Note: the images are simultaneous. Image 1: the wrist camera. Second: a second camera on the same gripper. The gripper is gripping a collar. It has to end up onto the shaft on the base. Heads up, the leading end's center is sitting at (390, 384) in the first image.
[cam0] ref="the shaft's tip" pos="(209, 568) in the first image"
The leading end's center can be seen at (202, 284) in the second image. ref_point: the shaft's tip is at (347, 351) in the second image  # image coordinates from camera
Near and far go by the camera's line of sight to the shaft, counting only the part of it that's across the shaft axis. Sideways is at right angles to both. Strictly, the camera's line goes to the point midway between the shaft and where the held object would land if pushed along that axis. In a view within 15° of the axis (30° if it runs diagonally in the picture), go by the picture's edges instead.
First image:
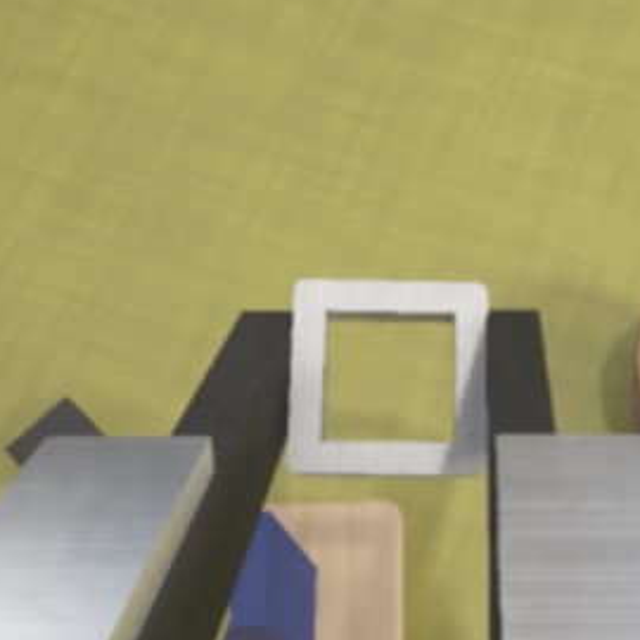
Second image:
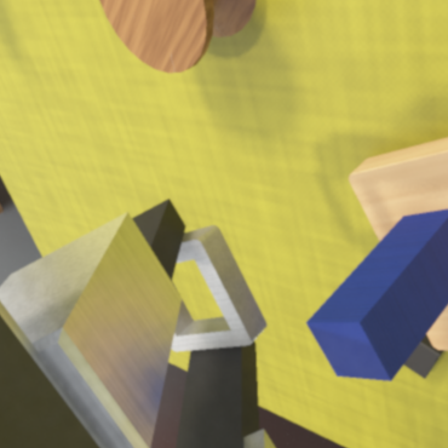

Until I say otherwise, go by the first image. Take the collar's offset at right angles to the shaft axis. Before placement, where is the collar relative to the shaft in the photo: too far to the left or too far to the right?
It's too far to the right.
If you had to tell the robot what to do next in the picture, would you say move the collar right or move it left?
I'd say move it left.
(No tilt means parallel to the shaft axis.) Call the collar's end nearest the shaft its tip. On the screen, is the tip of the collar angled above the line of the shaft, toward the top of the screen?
Yes
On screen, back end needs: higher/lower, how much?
Higher, 10°
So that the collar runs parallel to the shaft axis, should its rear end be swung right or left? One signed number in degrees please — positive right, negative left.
-5
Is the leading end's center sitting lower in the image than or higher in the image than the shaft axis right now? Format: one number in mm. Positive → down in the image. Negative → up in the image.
-27
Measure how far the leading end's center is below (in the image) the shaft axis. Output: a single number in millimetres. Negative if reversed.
-27
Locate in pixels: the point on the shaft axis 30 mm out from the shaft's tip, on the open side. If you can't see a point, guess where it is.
(154, 527)
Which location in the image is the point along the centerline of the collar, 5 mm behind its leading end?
(389, 378)
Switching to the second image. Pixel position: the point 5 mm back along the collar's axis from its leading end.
(191, 294)
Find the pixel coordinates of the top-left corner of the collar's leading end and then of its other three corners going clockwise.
(140, 244), (217, 223), (269, 326), (189, 335)
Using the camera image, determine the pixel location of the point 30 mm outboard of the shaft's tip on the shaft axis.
(276, 436)
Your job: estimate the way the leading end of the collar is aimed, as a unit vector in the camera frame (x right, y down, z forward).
[0.54, -0.50, 0.68]
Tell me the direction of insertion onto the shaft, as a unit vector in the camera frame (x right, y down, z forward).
[0.62, -0.58, 0.53]
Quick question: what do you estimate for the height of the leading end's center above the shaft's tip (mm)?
10
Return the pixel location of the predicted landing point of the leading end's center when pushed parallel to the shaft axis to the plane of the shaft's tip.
(225, 263)
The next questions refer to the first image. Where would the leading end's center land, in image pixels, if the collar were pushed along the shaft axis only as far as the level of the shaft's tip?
(395, 403)
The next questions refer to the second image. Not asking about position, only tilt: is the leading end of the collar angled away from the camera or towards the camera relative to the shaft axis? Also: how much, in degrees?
11° away
